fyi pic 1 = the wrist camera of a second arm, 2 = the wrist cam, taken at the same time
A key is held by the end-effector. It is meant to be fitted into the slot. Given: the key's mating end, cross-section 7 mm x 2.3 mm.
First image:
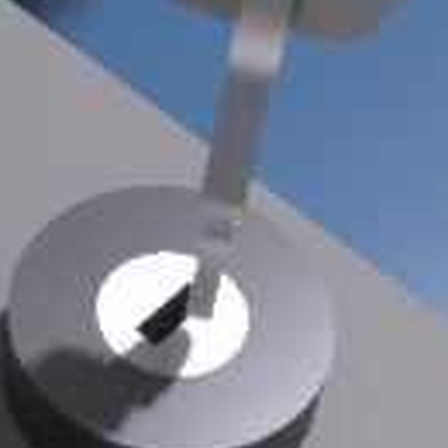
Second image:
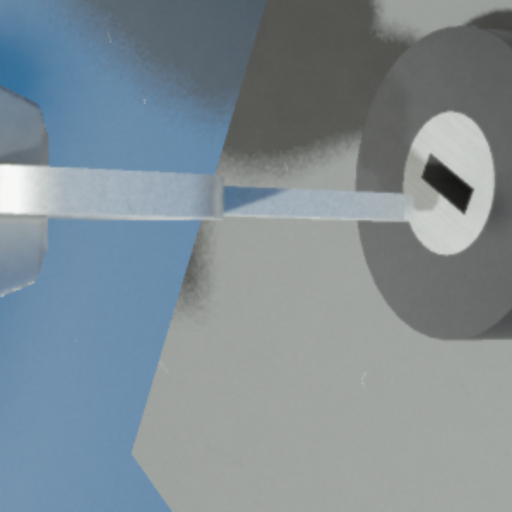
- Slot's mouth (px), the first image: [172, 313]
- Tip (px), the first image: [200, 310]
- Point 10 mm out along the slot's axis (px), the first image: [186, 243]
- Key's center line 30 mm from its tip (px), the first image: [254, 72]
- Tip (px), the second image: [406, 208]
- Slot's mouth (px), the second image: [447, 183]
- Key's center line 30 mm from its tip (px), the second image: [109, 197]
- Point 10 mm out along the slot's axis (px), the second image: [358, 179]
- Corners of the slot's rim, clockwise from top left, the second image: [430, 152], [475, 189], [465, 215], [421, 177]
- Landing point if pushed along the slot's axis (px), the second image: [436, 209]
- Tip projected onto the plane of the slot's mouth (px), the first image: [195, 333]

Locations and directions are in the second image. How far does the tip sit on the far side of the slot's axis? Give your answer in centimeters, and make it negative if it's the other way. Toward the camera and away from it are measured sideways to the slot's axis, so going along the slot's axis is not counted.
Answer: 0.1

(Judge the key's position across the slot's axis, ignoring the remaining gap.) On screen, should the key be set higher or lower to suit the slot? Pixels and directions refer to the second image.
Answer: higher

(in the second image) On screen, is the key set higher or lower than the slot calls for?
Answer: lower

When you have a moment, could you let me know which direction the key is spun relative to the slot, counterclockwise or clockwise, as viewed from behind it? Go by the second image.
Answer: Counterclockwise
